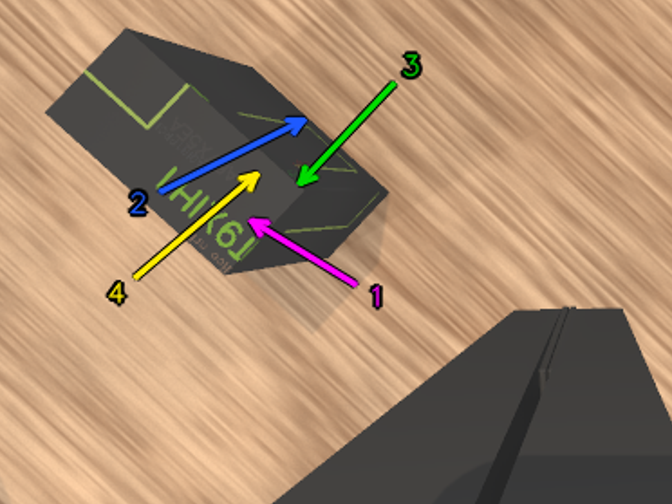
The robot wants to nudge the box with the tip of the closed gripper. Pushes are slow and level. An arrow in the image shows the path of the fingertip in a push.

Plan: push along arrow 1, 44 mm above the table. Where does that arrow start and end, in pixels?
From (354, 283) to (251, 221)

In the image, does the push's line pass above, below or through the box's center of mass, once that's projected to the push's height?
Below it

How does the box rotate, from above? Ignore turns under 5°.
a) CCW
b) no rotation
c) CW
c
